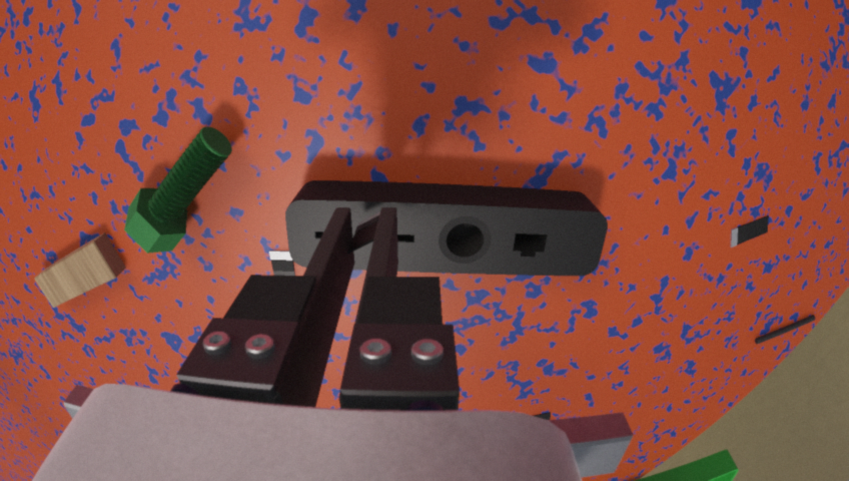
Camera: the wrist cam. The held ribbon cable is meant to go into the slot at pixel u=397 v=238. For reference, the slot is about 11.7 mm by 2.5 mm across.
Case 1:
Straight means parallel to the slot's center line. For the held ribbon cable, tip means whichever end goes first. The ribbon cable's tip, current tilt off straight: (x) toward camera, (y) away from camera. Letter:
y
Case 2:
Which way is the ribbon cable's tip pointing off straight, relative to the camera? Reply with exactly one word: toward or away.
away
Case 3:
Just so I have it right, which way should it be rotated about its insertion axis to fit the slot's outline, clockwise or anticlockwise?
Clockwise
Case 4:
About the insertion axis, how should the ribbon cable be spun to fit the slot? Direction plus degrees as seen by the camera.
CW 30°
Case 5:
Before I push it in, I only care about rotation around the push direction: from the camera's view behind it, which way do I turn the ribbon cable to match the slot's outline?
Clockwise
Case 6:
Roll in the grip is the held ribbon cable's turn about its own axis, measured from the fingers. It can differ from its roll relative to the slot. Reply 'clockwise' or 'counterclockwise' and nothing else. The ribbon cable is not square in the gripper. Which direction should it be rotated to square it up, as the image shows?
clockwise
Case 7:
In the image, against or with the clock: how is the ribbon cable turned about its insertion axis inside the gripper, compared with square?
against the clock
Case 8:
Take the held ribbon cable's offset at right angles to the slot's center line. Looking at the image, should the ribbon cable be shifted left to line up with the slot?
No
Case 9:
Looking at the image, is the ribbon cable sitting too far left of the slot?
Yes
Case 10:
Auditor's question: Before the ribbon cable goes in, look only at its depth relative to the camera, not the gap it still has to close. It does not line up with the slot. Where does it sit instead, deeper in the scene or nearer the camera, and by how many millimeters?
Nearer the camera, 8.7 mm
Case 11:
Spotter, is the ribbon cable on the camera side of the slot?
Yes
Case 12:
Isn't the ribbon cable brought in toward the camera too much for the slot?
Yes
